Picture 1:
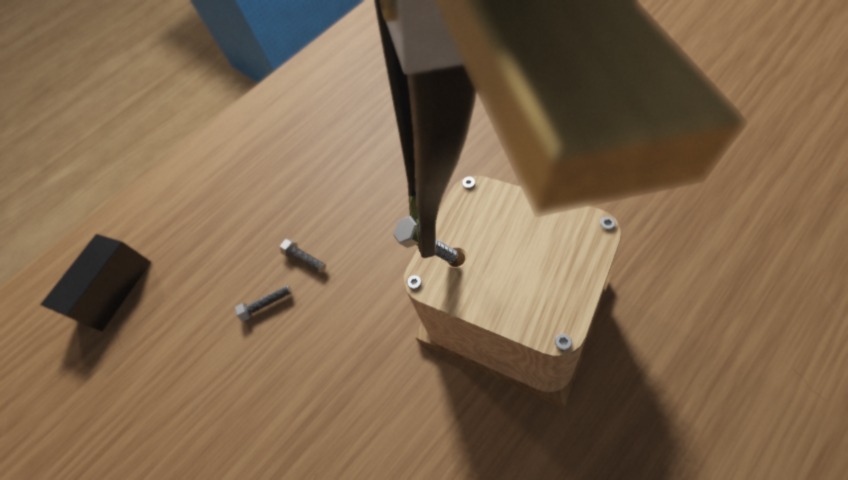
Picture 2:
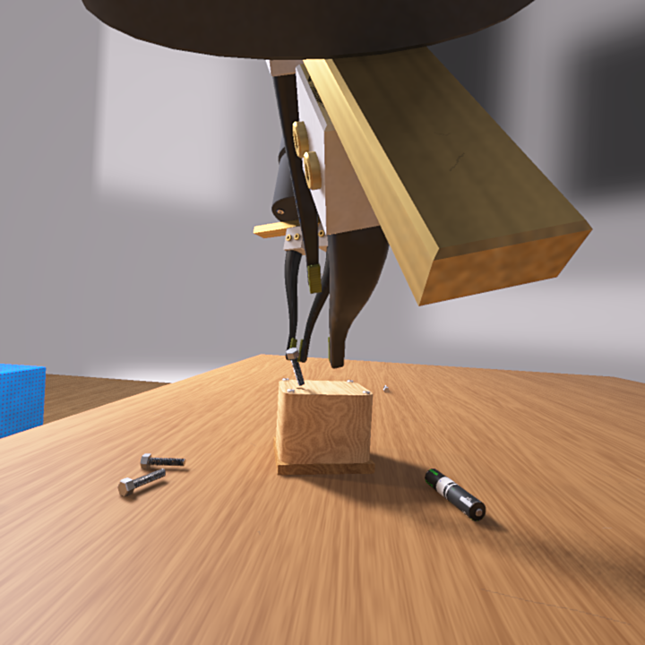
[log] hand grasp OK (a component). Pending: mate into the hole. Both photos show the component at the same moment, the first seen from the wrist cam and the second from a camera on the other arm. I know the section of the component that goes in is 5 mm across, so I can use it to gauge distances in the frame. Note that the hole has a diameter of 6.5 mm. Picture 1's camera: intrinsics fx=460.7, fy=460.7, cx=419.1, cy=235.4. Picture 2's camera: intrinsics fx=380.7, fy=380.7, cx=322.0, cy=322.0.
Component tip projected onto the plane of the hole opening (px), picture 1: (452, 260)
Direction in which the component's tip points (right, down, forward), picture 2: [0.23, 0.91, 0.35]

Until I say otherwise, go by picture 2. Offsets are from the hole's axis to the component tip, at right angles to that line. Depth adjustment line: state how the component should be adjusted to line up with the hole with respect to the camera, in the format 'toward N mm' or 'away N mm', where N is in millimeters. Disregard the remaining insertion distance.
away 1 mm

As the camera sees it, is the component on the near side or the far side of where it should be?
the near side

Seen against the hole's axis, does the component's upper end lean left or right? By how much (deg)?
17 deg left
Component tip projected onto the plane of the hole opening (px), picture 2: (301, 388)
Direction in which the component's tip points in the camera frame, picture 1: [0.59, 0.33, 0.74]
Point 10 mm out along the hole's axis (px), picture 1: (452, 243)
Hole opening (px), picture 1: (455, 257)
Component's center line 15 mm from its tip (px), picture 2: (296, 365)
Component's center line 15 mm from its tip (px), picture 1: (425, 241)
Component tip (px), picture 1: (451, 256)

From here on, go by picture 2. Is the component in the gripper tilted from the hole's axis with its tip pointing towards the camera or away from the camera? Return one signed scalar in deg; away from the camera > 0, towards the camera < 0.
20

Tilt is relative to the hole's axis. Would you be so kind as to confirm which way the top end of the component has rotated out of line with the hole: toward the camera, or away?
Toward
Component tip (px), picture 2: (301, 384)

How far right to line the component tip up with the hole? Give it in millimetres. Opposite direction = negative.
0
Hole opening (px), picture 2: (301, 388)
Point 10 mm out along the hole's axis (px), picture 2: (302, 373)
